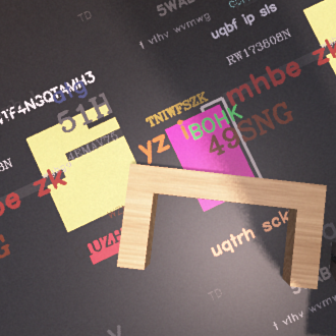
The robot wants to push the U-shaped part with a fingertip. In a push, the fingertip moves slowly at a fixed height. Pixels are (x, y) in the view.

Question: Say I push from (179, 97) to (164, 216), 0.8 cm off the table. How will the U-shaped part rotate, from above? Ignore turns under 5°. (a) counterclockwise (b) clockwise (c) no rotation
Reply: a
